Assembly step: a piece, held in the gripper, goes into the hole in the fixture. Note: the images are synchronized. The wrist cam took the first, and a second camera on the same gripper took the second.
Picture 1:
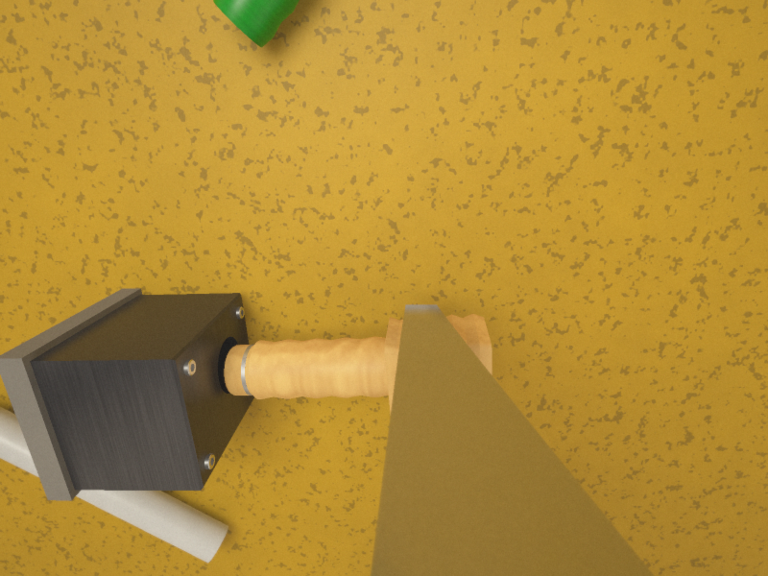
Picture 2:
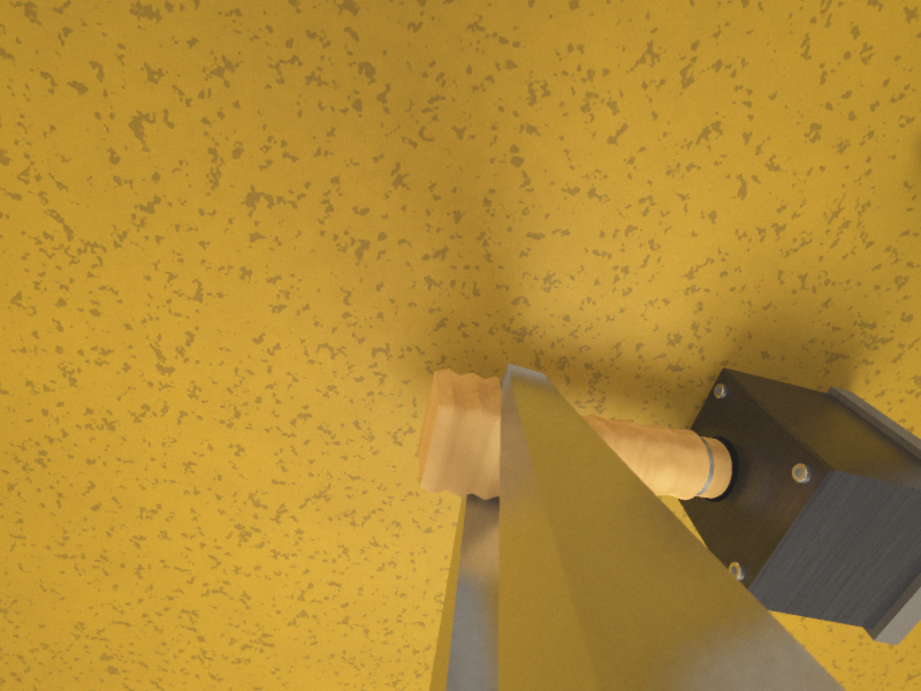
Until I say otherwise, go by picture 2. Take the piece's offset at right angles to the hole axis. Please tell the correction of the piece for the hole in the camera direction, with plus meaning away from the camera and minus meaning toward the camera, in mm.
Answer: +2.1 mm

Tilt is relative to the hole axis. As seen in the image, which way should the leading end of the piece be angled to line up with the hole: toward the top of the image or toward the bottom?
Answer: bottom

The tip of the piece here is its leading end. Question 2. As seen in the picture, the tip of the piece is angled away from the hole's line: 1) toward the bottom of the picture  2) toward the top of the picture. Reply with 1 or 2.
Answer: 2

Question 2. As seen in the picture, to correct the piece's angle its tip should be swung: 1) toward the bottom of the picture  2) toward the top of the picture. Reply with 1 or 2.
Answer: 1
